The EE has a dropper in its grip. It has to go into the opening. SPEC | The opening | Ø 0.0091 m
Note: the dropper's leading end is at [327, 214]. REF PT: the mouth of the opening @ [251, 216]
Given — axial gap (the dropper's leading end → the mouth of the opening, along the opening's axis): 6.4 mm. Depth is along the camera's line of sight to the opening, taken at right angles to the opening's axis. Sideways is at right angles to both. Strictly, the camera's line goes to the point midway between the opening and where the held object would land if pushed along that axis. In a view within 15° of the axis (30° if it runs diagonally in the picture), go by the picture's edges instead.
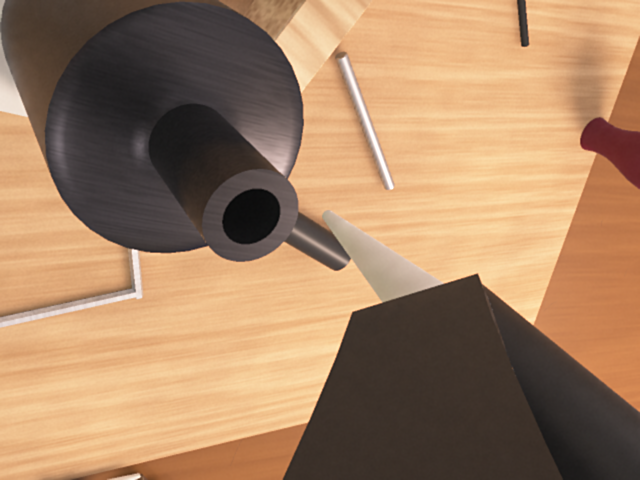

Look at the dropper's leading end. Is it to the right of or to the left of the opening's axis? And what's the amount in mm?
right, 8.0 mm
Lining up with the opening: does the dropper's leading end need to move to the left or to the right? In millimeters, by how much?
left, 8.0 mm
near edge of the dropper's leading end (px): [324, 211]
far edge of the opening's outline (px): [269, 234]
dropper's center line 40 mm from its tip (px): [516, 396]
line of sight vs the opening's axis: 35.7°
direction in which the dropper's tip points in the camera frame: [-0.45, -0.47, 0.76]
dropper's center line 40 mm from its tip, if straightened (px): [517, 398]
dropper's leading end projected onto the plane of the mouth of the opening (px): [307, 195]
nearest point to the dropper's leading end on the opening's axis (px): [269, 237]
